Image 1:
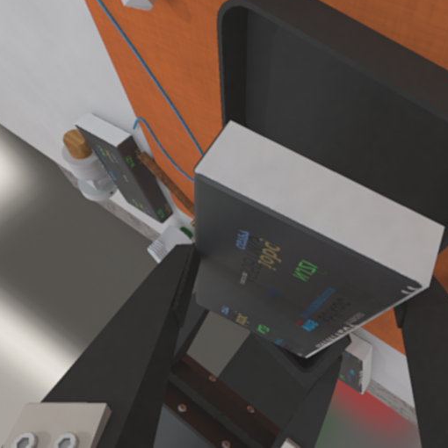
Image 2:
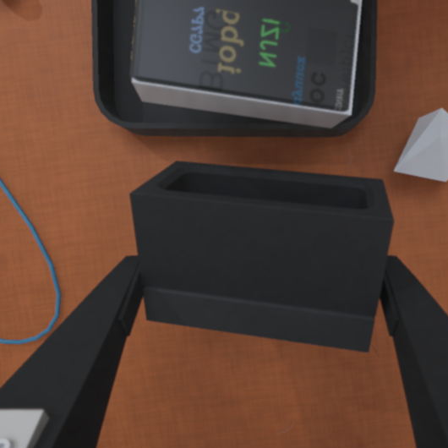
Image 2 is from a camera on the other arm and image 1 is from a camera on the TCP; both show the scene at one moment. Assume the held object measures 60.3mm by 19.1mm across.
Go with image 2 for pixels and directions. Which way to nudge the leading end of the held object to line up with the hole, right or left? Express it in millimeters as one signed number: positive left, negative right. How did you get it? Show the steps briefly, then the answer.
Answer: Leading end at (242, 107), hole at (267, 185)
Gap along the axis ≈ 23.9 mm
Pushed straight in, it lands at (242, 185)
Its miss has a component of 25.1 px left
Scale that way ≈ 3.13 px/mm
Offset = 25.1 / 3.13 = 8.0 mm
Answer: -8.0

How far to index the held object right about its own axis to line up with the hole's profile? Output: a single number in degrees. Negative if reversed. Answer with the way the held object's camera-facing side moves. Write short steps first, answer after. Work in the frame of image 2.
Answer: Across its leading end, its midline runs from (135, 92) to (338, 121)
Matched to the hole, that would run from (146, 102) to (345, 113)
So it's rolled about 19° right
Answer: -19

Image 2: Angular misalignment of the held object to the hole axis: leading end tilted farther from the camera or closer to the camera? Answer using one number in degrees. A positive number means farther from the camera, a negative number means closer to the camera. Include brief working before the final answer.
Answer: If it were straight, the held object would be seen about 81° from end-on
It's seen about 106° from end-on
Its tail end leans 106 - 81 = 25° farther from the camera, so its leading end points closer to the camera
Answer: -25

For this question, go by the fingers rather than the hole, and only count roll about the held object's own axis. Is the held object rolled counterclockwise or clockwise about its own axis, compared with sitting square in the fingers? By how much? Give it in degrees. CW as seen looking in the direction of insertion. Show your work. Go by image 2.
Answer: Across its leading end, its midline runs from (135, 92) to (338, 121)
Square in the fingers, that would run from (137, 78) to (319, 129)
So it's rolled about 23° clockwise
Answer: 23 deg clockwise

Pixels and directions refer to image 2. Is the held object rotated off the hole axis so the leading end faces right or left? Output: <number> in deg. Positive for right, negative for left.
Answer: -4
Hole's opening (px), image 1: (278, 315)
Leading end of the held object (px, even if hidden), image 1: (258, 313)
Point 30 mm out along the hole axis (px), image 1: (271, 321)
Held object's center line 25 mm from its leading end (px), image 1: (265, 300)
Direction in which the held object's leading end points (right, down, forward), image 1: [-0.21, 0.45, 0.87]
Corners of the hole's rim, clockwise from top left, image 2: (158, 187), (185, 166), (365, 182), (369, 208)
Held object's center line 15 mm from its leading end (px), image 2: (246, 56)
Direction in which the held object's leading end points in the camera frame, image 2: [-0.09, 1.00, 0.02]
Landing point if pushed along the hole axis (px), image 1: (265, 308)

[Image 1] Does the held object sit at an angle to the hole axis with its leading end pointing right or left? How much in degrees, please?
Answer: 16 deg left

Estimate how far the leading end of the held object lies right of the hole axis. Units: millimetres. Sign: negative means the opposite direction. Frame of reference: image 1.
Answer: -7.4
